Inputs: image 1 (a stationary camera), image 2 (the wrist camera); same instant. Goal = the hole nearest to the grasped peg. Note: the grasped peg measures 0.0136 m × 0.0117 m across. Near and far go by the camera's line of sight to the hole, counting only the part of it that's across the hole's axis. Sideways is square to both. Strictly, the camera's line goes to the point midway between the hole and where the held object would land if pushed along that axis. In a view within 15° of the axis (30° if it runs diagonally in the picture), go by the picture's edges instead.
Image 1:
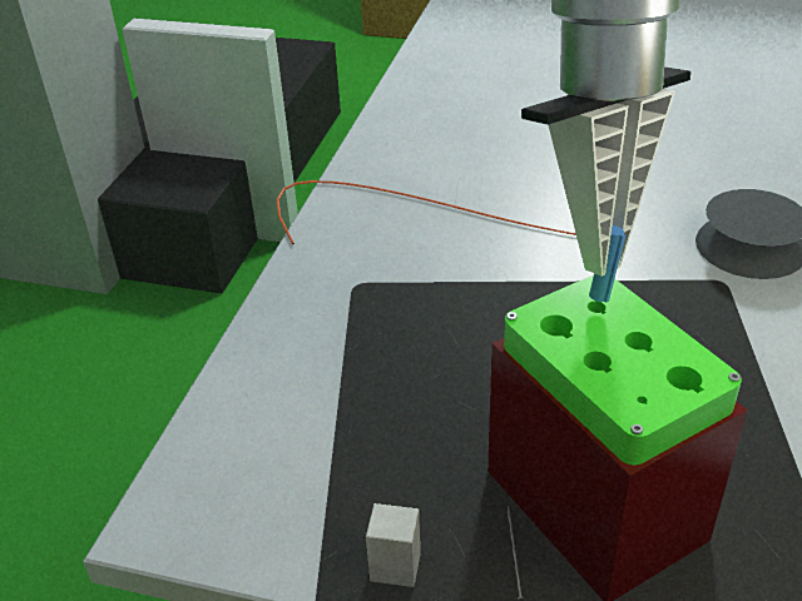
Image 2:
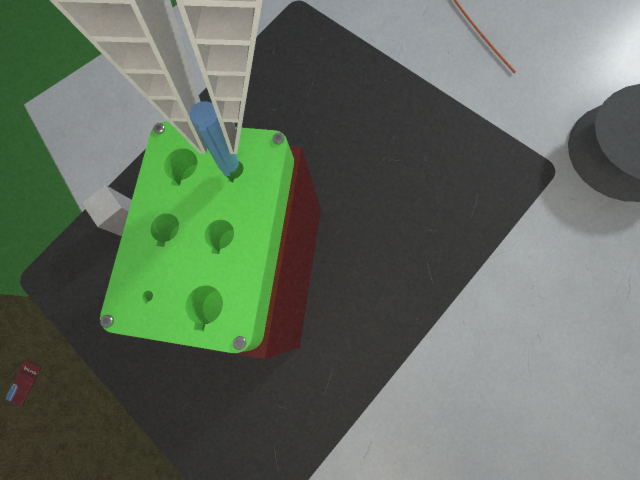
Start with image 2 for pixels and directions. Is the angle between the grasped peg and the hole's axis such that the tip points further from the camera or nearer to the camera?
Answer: Further
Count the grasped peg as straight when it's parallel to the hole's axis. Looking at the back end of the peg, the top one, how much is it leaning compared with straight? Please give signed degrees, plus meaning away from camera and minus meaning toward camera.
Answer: -6°
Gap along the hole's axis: 8.7 mm
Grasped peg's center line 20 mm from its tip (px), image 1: (604, 269)
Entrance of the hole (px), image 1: (596, 306)
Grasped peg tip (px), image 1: (598, 296)
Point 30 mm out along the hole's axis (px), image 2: (213, 143)
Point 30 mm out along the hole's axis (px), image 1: (601, 269)
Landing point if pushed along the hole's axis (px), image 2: (233, 169)
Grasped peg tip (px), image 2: (228, 162)
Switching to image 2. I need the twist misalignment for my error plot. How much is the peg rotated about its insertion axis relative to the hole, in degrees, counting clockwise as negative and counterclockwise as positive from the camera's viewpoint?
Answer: 9°
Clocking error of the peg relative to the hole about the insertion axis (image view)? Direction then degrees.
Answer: CCW 9 deg
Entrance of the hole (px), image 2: (233, 169)
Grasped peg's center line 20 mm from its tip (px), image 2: (219, 145)
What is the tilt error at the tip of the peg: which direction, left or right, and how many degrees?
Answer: Left, 6°
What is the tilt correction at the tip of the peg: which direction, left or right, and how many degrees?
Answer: Right, 6°
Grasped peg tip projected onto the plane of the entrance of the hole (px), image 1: (596, 306)
